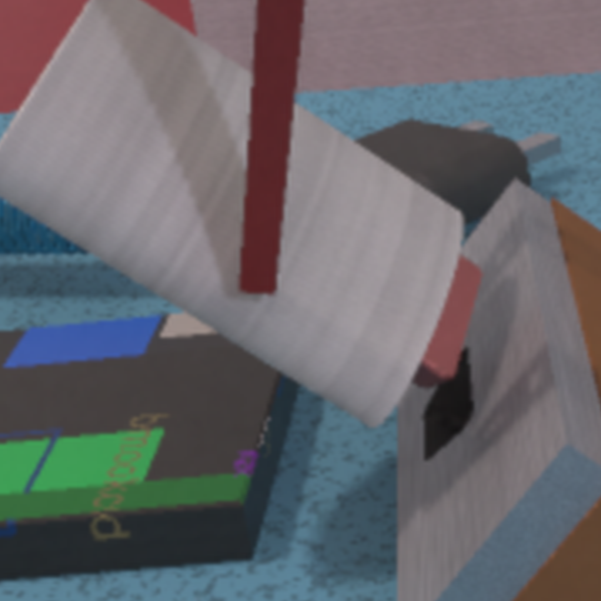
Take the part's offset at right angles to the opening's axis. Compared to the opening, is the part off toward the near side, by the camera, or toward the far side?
Toward the near side, 3 mm.

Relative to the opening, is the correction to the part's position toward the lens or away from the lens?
Away from the lens

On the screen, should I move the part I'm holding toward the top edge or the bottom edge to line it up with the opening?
bottom

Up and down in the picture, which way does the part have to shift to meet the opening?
Down

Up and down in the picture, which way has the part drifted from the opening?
Up
